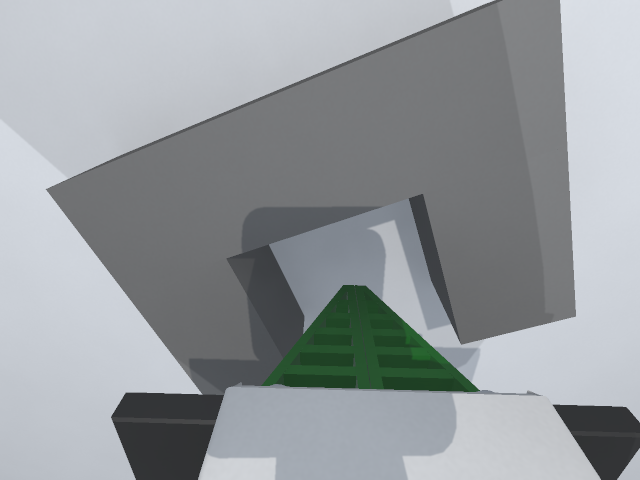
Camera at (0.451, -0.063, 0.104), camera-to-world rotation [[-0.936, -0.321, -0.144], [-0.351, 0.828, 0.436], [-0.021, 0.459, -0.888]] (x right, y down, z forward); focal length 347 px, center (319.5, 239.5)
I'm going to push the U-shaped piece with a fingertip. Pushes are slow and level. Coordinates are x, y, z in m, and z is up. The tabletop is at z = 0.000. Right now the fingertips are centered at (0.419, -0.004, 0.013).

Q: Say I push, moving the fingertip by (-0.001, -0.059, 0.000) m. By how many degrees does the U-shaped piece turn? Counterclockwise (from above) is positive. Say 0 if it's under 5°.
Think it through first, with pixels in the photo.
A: The push goes from (353, 292) to (449, 112).
In the photo, it goes mostly up.
The center of mass is at (324, 212).
The push's line passes right of the center of mass.
Pushing up, right of the center of mass, turns it counterclockwise.
Answer: 26

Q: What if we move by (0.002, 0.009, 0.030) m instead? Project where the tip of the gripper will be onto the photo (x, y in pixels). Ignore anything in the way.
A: (341, 385)

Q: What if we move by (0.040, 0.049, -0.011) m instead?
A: (209, 341)
